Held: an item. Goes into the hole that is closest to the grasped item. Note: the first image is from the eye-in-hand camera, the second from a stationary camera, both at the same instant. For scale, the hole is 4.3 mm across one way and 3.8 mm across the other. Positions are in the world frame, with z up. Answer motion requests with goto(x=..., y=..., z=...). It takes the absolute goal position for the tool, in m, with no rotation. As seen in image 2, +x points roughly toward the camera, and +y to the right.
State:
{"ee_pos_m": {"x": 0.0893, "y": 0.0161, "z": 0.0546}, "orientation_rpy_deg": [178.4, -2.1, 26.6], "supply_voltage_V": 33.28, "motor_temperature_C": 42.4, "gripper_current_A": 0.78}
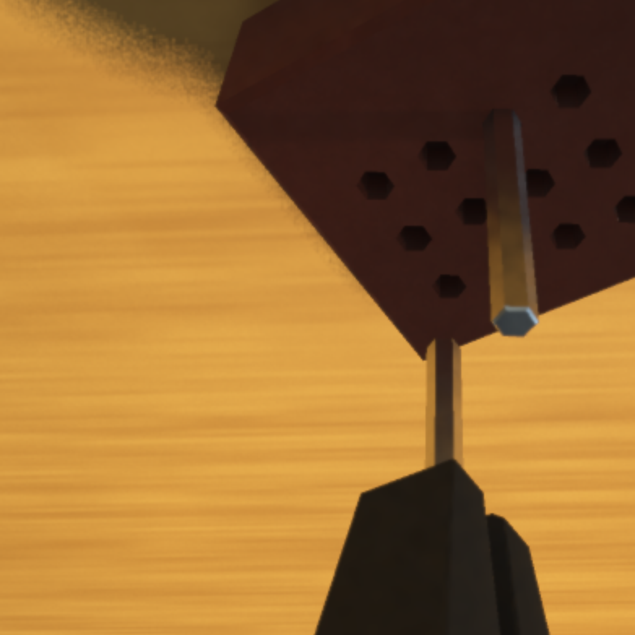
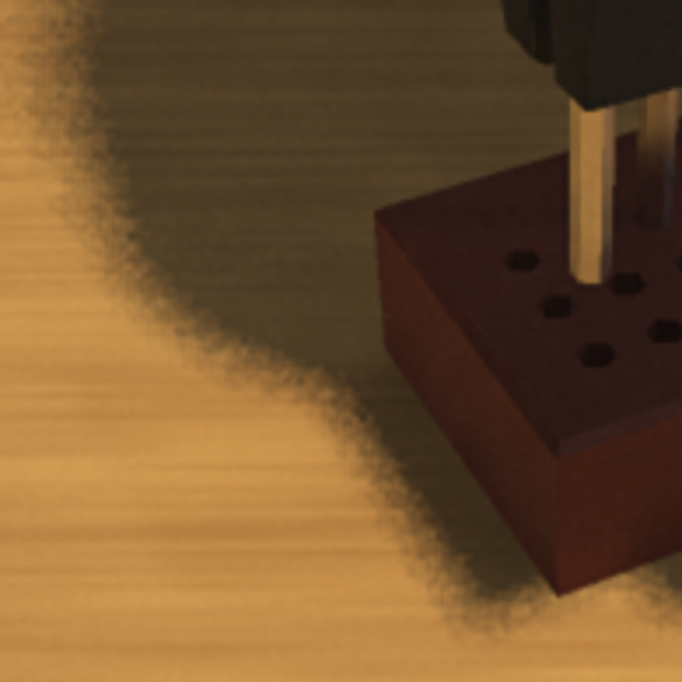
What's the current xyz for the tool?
{"x": 0.0893, "y": 0.0161, "z": 0.0546}
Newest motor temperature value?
42.4 C
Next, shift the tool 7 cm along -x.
goto(x=0.0193, y=0.0161, z=0.0546)
